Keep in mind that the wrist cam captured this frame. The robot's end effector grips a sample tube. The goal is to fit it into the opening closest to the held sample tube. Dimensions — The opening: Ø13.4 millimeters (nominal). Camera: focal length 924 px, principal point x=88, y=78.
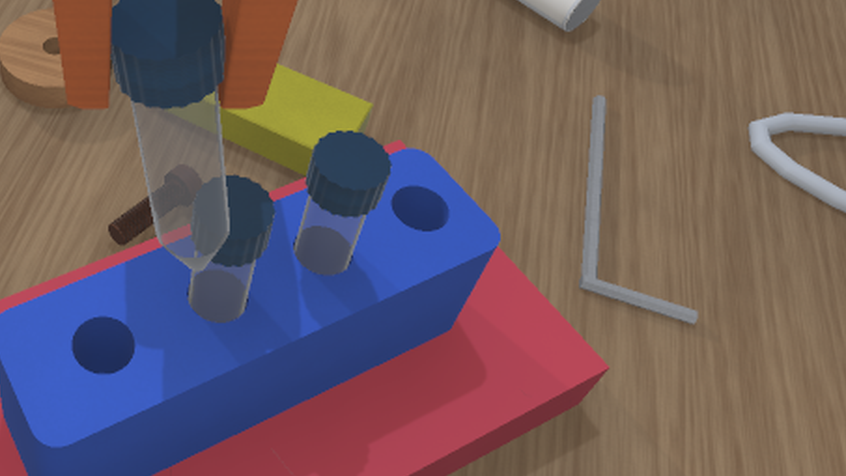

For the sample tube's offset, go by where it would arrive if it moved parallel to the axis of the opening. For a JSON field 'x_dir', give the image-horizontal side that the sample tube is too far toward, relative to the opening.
right

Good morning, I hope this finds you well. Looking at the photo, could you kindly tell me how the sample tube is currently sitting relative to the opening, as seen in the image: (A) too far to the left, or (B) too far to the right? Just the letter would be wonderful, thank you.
B

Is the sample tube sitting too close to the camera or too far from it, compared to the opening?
Too close

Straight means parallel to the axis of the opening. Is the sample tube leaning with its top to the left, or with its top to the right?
Top to the left

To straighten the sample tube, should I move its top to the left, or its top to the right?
Top to the right
